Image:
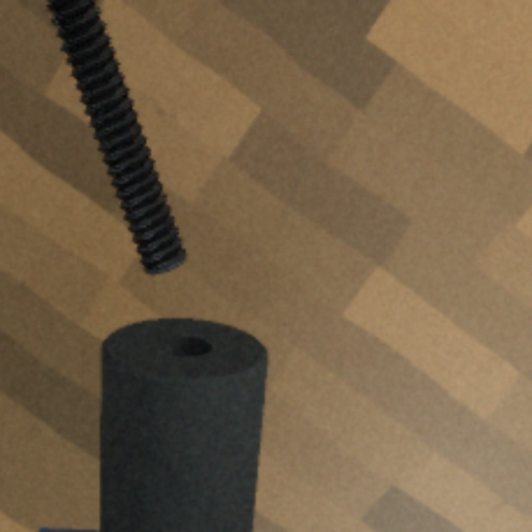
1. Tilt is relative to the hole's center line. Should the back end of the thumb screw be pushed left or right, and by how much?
Right, 21°
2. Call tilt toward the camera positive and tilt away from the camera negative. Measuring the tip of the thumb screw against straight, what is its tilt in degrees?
-3°
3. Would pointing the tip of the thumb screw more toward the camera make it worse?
No
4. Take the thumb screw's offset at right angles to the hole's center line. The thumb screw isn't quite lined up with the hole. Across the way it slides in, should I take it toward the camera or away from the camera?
away
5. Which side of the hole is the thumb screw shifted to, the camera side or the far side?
The camera side, 3.0 mm.
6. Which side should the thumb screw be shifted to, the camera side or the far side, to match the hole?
The far side, 3.0 mm.
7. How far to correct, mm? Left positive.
-1.9 mm
